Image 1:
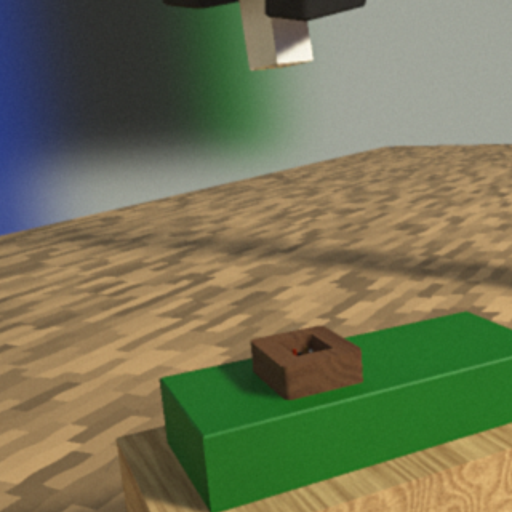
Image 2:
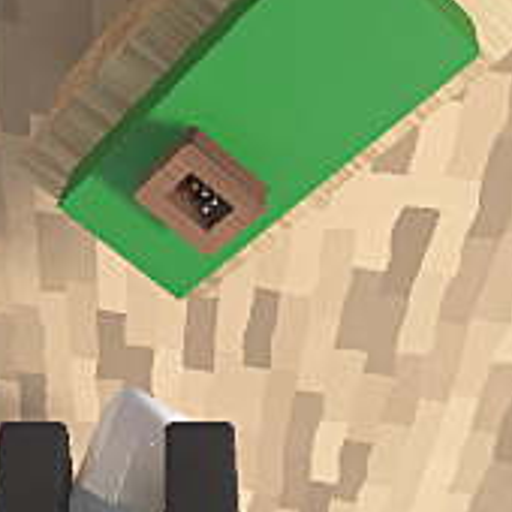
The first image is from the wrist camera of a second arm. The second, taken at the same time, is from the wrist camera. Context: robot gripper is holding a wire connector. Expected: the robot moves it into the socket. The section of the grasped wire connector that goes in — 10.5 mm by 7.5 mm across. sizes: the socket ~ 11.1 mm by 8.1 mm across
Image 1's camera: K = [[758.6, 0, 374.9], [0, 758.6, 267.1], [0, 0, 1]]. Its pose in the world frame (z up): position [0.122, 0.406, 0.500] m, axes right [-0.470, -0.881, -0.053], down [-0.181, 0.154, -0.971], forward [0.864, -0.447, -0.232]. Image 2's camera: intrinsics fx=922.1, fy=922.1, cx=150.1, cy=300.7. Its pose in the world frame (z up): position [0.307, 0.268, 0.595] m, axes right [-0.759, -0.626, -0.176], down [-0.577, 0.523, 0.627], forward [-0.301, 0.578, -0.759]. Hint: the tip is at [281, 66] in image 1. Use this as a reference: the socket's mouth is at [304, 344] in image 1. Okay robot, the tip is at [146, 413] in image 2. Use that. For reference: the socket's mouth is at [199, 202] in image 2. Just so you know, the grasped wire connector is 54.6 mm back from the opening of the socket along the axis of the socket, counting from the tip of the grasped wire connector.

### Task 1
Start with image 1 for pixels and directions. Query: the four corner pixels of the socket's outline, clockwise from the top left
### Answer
[275, 341], [311, 333], [333, 348], [296, 356]

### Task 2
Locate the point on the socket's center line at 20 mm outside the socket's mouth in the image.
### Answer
[296, 248]

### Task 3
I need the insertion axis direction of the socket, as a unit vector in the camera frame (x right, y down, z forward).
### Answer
[0.05, 0.97, 0.23]

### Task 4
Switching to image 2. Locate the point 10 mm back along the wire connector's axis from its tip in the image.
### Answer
[127, 466]

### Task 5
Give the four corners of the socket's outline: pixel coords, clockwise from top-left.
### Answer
[163, 197], [191, 171], [235, 208], [207, 232]

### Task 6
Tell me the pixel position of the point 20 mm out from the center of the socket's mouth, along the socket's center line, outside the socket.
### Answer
[183, 266]

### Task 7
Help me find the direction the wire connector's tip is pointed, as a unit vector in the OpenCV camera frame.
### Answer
[0.24, -0.63, 0.74]

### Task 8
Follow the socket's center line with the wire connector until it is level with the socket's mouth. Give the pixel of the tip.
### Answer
[198, 203]

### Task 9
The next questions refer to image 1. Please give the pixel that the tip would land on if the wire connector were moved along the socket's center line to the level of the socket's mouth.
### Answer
[303, 344]

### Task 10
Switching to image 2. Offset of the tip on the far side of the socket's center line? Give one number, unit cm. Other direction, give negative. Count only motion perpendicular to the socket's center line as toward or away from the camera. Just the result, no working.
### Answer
+0.02

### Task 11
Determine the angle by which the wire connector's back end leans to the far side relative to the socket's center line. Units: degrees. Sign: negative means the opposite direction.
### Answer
+2

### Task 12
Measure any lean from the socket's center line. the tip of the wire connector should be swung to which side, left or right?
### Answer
left

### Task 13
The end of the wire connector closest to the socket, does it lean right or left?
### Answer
It leans right.

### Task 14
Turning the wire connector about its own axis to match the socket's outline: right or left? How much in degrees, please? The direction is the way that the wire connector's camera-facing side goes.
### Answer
9° right

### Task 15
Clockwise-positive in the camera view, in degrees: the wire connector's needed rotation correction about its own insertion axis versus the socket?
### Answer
9°
